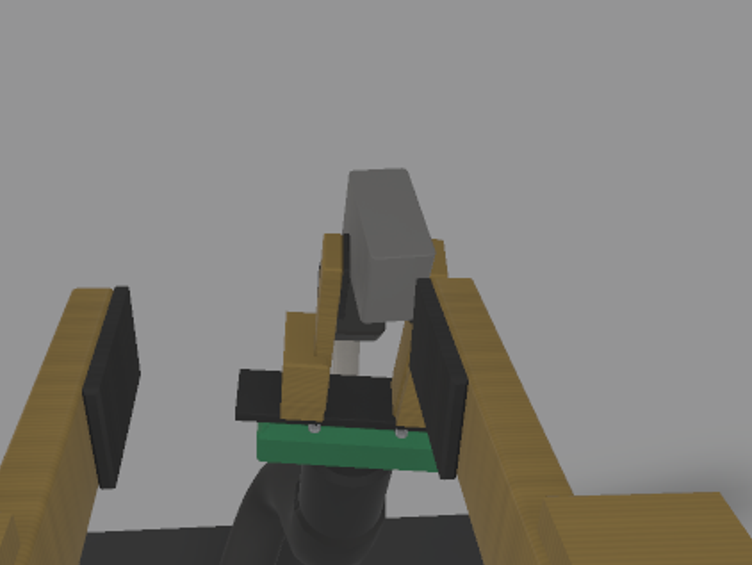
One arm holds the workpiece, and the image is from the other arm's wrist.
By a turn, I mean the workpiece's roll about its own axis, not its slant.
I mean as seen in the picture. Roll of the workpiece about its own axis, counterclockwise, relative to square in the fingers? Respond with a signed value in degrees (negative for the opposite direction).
9
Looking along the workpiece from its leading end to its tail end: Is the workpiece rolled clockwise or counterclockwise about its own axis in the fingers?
Counterclockwise
